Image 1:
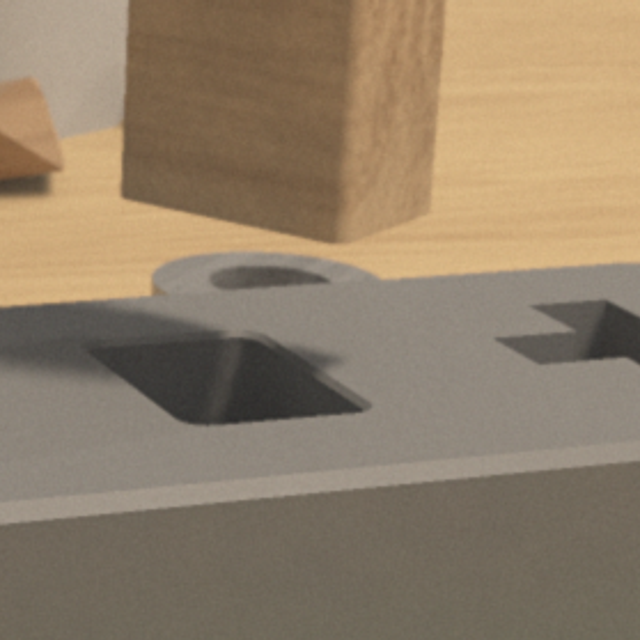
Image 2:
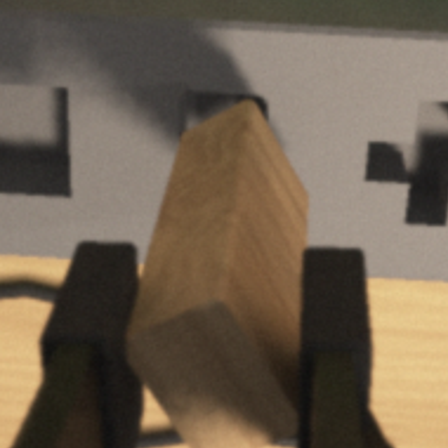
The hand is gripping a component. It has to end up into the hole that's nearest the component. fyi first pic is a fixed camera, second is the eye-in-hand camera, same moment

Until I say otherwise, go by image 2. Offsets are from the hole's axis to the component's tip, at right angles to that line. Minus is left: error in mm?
4.0 mm

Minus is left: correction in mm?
-4.0 mm

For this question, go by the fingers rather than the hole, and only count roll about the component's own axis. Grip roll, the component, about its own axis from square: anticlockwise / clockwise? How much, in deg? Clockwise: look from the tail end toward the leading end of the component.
30 deg anticlockwise

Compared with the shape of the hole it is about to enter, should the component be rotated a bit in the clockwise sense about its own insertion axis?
Yes

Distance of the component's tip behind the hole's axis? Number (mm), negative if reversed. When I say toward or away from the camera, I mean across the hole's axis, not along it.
-2.9

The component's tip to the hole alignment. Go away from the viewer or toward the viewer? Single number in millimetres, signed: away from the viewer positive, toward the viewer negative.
2.9

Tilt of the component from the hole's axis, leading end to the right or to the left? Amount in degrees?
0 deg

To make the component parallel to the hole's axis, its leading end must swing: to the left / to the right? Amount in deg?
0 deg

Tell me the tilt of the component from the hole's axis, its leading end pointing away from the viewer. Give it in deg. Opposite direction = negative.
-1
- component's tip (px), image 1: (274, 204)
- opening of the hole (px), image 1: (223, 375)
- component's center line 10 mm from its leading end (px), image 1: (283, 60)
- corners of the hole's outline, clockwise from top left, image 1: (80, 343), (252, 329), (374, 409), (191, 425)
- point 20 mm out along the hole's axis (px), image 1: (240, 89)
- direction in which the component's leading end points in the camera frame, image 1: [-0.04, 0.93, 0.36]
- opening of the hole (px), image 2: (221, 153)
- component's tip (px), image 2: (245, 167)
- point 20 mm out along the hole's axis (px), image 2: (211, 205)
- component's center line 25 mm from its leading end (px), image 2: (234, 243)
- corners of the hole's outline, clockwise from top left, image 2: (180, 92), (266, 97), (260, 210), (178, 205)
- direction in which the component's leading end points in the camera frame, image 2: [0.07, -0.48, 0.87]
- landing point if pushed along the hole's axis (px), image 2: (248, 140)
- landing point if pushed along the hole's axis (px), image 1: (264, 360)

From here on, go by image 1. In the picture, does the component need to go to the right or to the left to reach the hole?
It needs to go to the left.
